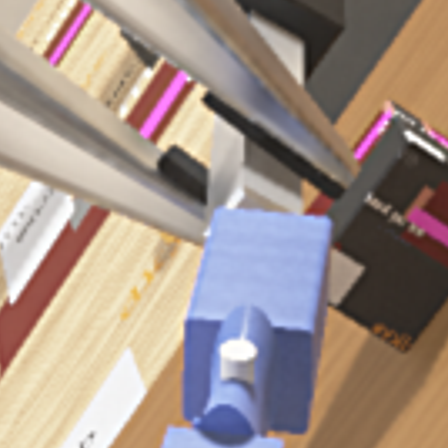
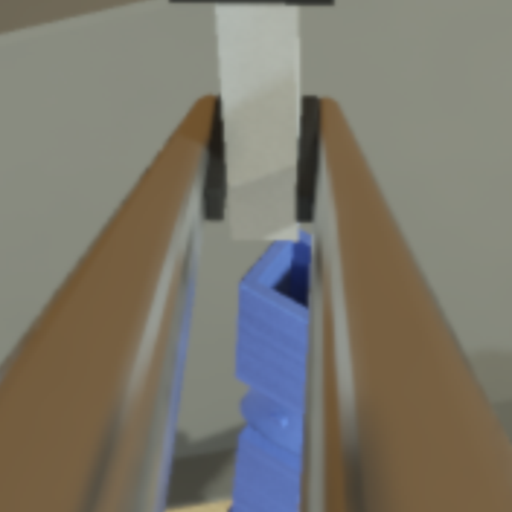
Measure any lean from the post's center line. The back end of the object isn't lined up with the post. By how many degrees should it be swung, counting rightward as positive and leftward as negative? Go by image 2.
+3.8°

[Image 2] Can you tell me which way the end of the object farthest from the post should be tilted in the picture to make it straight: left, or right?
Right

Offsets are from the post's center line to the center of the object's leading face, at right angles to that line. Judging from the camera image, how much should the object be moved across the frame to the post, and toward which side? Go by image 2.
4 mm toward the left

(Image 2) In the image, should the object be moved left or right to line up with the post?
Left

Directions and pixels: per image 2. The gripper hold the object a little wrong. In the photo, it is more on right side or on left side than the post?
Right side

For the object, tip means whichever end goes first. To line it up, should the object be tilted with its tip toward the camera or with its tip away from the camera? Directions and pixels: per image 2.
Tilt it 4.6° with its tip toward the camera.
